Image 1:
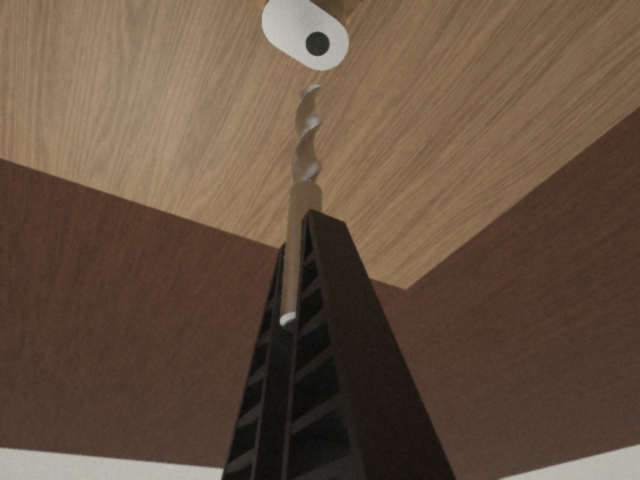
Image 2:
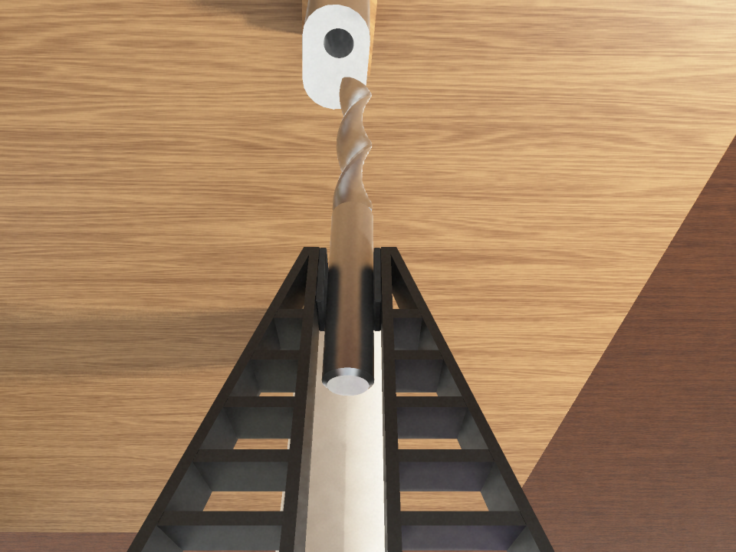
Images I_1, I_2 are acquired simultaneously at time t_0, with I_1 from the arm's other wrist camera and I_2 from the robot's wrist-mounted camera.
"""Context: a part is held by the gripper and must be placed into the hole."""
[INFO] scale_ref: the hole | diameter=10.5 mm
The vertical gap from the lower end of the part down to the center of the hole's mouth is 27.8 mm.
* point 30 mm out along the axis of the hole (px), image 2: (335, 89)
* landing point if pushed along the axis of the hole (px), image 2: (357, 44)

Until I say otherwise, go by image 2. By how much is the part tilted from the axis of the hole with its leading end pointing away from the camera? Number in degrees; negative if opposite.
-1
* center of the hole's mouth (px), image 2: (338, 43)

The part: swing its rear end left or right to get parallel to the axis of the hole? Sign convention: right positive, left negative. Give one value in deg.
0
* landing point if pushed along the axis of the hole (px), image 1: (310, 56)
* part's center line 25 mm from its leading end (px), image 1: (308, 129)
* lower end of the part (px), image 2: (355, 86)
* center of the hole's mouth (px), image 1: (317, 44)
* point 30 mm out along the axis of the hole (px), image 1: (318, 81)
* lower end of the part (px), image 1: (310, 91)
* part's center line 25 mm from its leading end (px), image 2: (354, 135)

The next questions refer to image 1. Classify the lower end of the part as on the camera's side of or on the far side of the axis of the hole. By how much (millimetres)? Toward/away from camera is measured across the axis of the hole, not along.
5.4 mm to the far side

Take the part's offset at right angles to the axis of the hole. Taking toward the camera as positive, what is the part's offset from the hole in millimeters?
-5.4 mm
